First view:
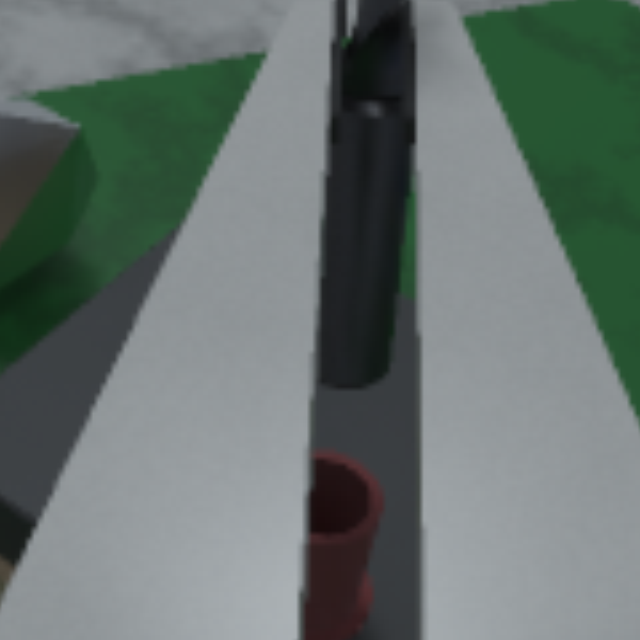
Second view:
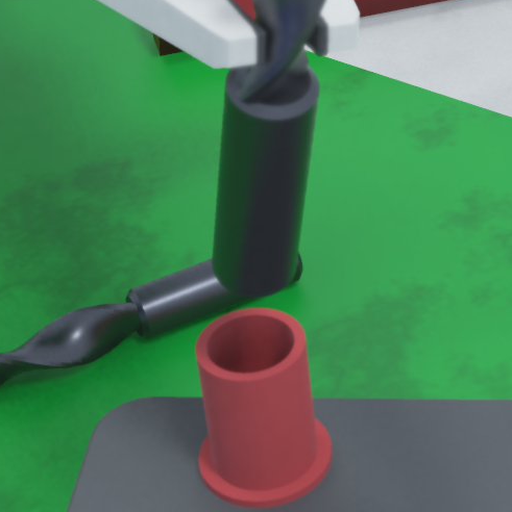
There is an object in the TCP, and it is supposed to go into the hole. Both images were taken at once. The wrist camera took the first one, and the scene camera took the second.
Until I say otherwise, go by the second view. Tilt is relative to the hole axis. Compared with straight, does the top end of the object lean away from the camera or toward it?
toward
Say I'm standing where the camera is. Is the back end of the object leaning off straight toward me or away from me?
Toward
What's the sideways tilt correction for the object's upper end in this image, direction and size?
Left, 8.0°
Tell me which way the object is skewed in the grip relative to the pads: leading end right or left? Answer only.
Right
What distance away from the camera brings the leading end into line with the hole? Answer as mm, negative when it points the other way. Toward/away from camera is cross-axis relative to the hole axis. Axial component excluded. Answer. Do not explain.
6
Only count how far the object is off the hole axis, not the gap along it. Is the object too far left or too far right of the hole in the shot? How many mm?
Right, 2 mm
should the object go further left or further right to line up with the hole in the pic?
further left
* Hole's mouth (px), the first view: (323, 496)
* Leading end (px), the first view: (343, 371)
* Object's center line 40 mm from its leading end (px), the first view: (375, 55)
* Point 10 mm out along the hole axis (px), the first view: (334, 446)
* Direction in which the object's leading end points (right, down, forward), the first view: [-0.09, 0.95, 0.30]
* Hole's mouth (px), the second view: (250, 343)
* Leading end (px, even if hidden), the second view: (253, 269)
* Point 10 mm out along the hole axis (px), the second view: (243, 287)
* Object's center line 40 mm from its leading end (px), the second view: (275, 54)
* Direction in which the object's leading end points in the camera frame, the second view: [-0.15, 0.68, 0.72]
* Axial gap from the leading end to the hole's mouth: 17 mm
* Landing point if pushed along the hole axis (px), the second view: (266, 368)
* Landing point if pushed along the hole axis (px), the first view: (324, 461)
